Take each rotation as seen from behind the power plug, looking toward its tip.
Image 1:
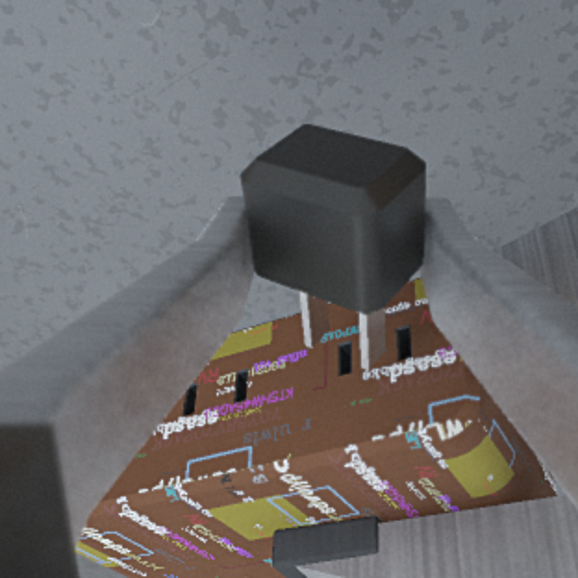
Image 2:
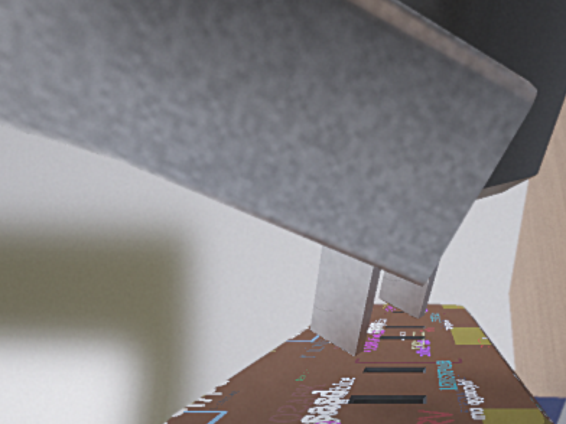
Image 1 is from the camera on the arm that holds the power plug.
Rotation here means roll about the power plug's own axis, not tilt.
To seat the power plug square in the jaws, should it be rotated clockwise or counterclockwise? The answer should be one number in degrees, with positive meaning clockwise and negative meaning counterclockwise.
-33
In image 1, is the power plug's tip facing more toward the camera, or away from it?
Away
